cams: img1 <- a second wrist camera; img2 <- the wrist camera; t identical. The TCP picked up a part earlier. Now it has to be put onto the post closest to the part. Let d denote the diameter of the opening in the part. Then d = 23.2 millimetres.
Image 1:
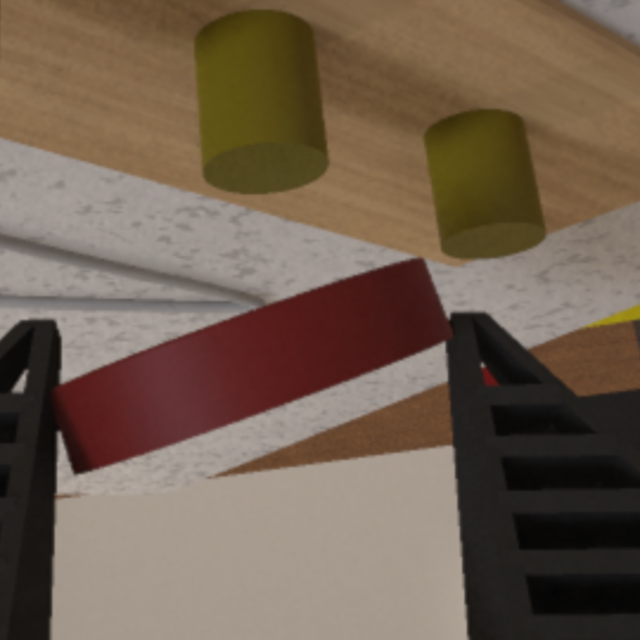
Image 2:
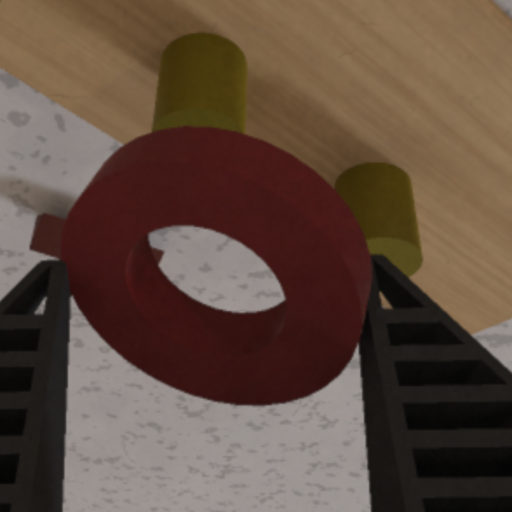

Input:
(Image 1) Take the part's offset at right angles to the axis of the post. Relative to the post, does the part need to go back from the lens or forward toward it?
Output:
Back from the lens, 2 mm.
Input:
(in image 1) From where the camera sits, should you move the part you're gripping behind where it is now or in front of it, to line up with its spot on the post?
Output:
Behind
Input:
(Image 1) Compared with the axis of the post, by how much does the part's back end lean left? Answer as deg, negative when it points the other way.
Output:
-15
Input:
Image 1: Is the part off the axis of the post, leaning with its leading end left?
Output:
yes
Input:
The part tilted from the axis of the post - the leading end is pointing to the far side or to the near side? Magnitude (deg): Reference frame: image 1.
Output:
14° to the near side
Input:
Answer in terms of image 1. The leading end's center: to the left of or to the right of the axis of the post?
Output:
left
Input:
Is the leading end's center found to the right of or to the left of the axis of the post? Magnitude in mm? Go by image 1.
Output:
5 mm left
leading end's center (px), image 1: [238, 325]
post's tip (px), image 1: [265, 169]
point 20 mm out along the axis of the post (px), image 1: [280, 333]
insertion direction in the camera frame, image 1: [-0.07, -0.89, 0.44]
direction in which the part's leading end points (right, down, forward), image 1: [-0.33, -0.92, 0.20]
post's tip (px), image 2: [198, 141]
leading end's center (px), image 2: [222, 252]
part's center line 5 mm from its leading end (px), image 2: [212, 274]
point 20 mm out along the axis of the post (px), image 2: [190, 245]
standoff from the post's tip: 19 mm
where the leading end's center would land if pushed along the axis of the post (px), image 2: [227, 151]
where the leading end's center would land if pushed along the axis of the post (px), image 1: [226, 164]
